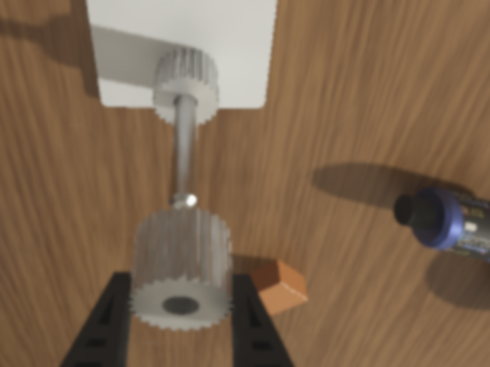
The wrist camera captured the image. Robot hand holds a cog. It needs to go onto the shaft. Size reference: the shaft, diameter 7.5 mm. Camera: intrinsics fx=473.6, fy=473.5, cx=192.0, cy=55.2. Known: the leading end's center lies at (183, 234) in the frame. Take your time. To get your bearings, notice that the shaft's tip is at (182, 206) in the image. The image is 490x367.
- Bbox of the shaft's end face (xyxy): [173, 201, 190, 211]
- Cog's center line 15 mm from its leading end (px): (181, 294)
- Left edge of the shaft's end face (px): (173, 206)
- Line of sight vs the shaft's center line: 53.5 degrees
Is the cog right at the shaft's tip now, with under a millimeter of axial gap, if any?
No
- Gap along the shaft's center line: 11 mm
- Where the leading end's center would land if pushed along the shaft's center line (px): (184, 199)
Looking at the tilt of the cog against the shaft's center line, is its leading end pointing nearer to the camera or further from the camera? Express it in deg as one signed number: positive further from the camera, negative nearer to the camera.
0.0
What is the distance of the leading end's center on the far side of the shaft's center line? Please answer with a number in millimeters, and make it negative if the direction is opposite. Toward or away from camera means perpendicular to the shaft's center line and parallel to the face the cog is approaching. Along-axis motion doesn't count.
-3
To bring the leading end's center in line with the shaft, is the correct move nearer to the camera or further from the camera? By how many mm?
Further, 3 mm
